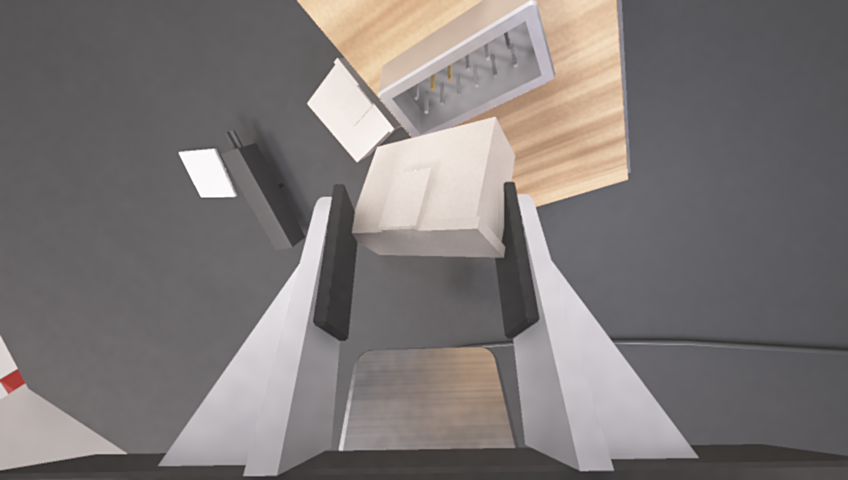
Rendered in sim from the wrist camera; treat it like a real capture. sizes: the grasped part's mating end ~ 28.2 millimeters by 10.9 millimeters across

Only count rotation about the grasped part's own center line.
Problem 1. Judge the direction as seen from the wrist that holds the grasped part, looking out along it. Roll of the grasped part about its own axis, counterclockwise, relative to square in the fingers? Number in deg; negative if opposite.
33
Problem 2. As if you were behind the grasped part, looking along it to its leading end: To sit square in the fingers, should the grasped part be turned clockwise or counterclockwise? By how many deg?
33 degrees clockwise
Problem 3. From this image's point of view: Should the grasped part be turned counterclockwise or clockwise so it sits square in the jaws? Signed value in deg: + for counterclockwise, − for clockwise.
-33
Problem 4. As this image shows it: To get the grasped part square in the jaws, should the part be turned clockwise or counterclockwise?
Clockwise
